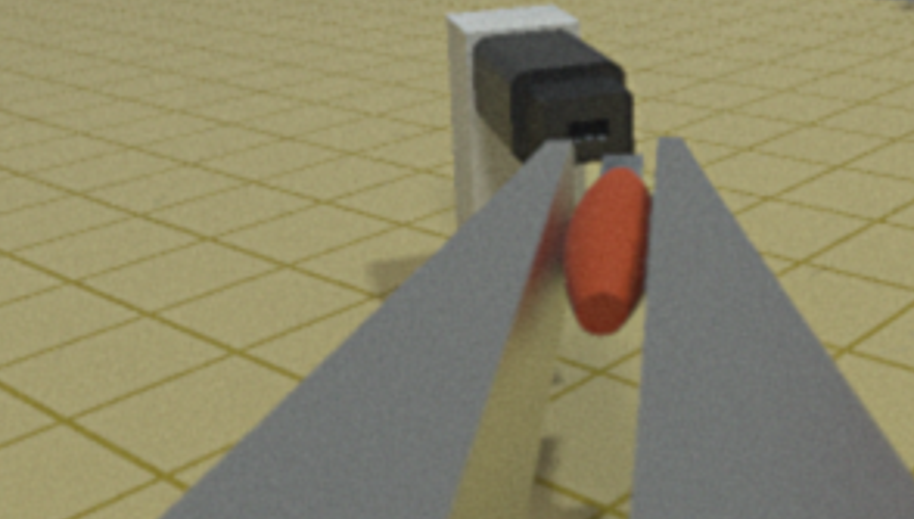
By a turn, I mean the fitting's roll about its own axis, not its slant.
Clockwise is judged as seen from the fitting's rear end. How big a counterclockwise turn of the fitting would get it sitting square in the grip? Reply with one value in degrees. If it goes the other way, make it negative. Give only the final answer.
0
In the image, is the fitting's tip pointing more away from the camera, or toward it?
away
